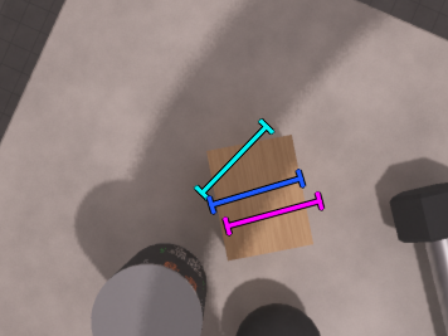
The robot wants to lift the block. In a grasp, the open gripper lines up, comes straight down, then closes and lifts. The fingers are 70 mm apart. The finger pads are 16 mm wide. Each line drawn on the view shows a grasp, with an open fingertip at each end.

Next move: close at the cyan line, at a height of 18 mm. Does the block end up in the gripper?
No
